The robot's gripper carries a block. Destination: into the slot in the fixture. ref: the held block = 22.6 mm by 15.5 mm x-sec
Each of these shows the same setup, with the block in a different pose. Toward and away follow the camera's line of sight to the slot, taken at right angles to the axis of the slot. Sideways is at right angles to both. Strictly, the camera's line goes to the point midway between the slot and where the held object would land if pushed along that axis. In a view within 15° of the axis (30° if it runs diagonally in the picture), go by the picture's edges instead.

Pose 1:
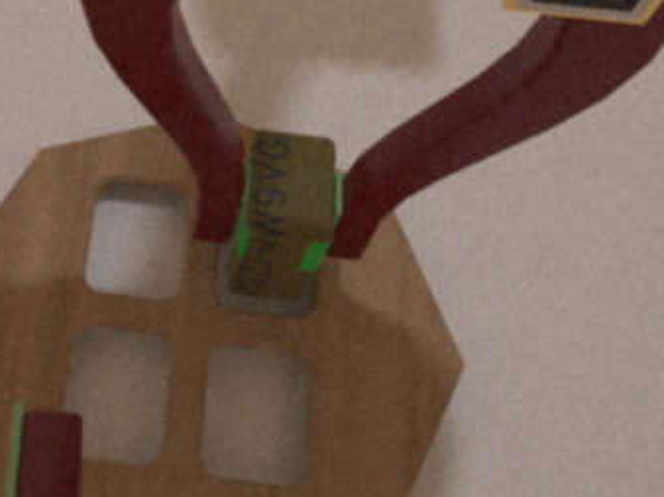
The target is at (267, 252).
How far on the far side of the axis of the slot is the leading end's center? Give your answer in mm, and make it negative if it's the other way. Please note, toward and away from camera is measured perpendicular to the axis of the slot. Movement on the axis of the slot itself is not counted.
0.0
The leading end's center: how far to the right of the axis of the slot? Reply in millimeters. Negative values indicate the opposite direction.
0.0

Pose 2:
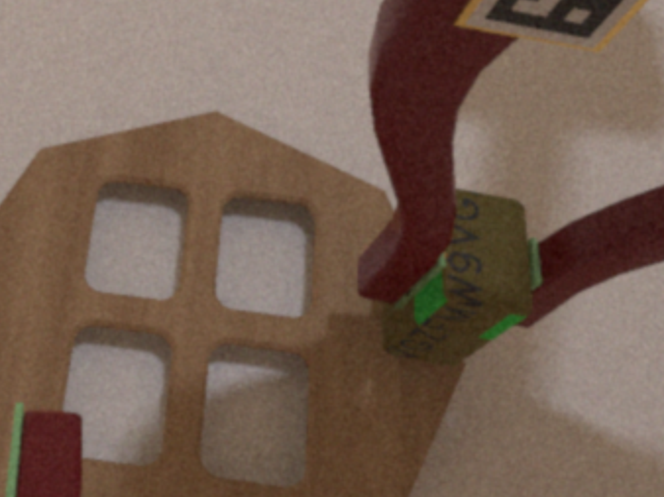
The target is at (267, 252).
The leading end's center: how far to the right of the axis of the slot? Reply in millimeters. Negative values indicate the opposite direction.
31.3

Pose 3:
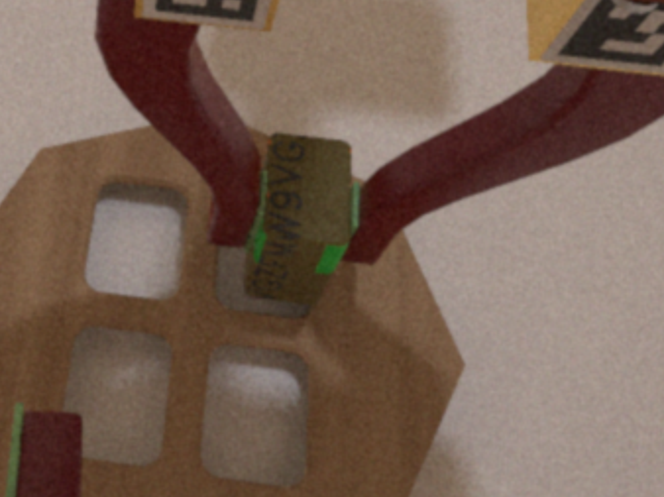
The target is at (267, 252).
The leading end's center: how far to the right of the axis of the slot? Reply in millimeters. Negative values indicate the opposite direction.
3.1

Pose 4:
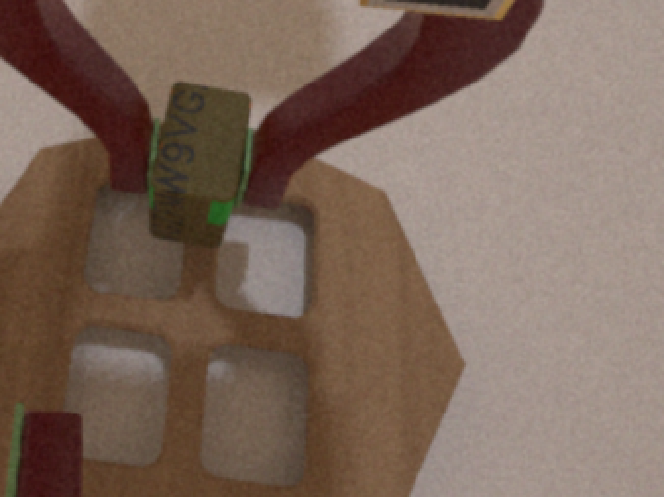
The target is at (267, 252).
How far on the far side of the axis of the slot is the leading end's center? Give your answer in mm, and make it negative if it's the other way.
6.6
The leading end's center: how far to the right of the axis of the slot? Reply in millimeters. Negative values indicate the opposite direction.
-17.8

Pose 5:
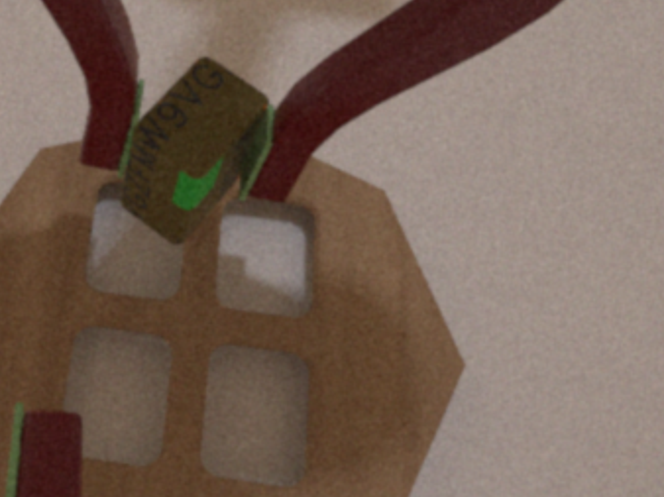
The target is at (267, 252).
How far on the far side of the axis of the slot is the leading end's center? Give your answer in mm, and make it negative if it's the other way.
2.7
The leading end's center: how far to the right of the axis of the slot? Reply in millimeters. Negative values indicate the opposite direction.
-20.2

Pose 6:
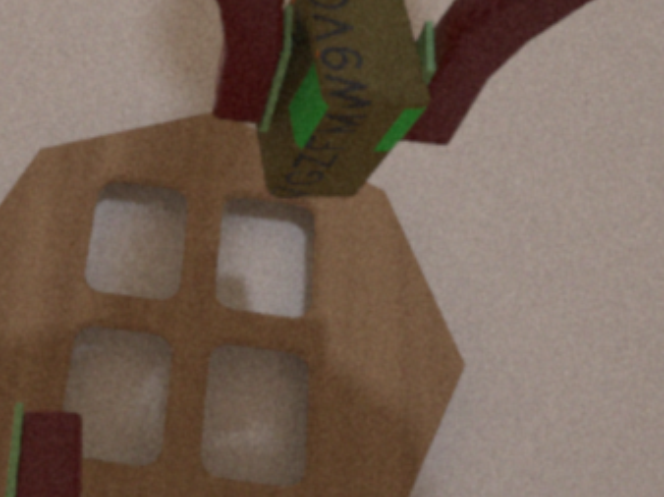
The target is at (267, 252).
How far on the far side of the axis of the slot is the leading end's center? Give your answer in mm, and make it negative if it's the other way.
-2.4
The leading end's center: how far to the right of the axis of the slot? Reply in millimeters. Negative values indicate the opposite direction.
-1.1

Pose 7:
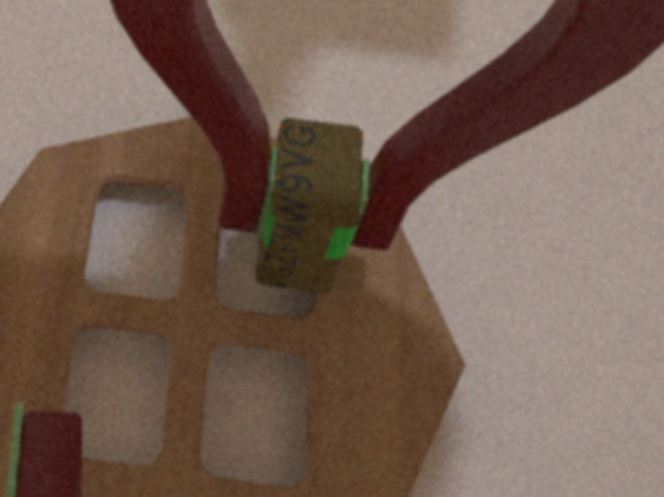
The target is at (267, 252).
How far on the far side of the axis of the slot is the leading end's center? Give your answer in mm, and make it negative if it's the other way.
3.4
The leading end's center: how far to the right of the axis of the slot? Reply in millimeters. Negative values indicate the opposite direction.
4.8
